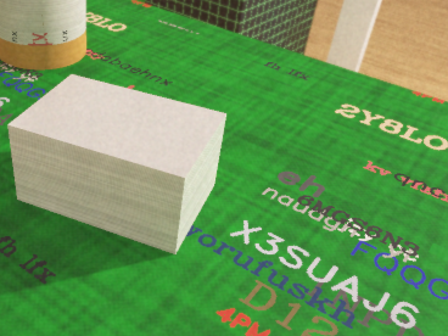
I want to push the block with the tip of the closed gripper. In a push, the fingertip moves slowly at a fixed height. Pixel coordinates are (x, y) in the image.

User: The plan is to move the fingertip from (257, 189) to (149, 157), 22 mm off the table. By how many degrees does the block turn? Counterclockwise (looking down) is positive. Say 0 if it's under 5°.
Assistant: 0

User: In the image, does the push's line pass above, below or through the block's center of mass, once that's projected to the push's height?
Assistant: Through it

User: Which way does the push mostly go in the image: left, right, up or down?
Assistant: left
